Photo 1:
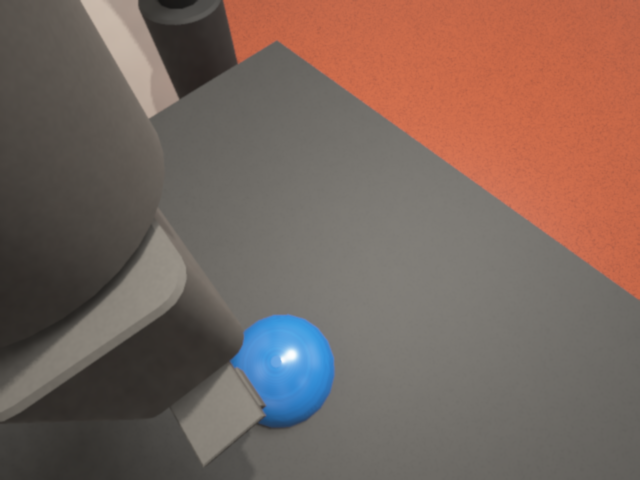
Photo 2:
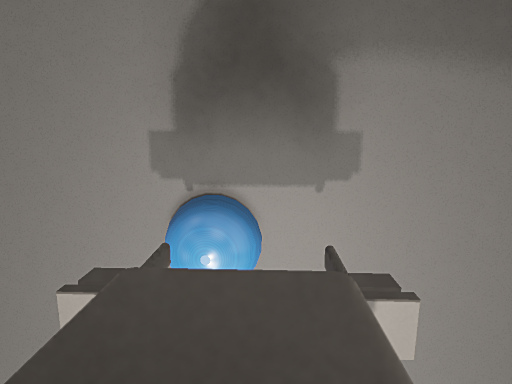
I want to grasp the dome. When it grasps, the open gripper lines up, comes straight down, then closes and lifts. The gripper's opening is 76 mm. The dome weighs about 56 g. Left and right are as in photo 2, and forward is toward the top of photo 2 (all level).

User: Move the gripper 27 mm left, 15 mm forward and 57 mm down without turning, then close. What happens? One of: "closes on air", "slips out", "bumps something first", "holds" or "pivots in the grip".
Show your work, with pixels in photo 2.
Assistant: Open fingertips: (154, 199) and (269, 201)
Their height above the table: 22 mm
Way in: clear.
Between the pads: nothing. They close 2 mm to the side of it.
Answer: closes on air
